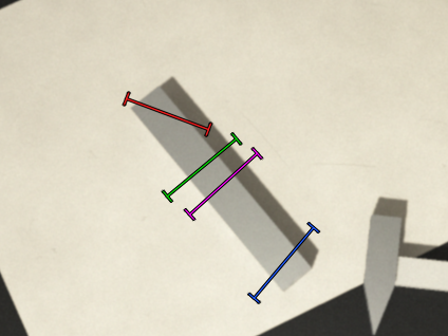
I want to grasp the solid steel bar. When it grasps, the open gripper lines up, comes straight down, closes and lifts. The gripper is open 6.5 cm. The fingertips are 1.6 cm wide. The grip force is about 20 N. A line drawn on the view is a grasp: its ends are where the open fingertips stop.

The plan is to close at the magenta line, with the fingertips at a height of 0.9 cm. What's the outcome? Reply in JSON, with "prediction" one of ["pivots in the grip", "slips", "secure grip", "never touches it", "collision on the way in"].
{"prediction": "secure grip"}
